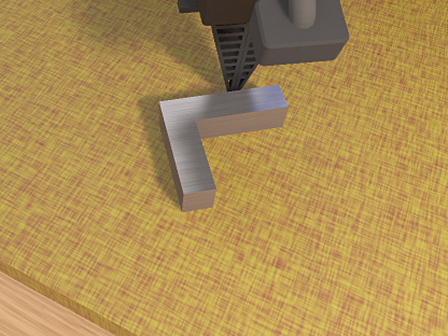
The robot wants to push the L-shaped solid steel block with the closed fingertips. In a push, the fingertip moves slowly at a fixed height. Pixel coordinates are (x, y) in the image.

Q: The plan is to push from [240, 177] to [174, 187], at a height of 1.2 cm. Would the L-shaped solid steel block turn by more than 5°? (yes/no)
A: yes

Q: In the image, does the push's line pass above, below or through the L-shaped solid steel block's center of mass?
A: Below it

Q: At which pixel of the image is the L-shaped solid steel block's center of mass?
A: [209, 132]

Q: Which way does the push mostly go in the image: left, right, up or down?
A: left
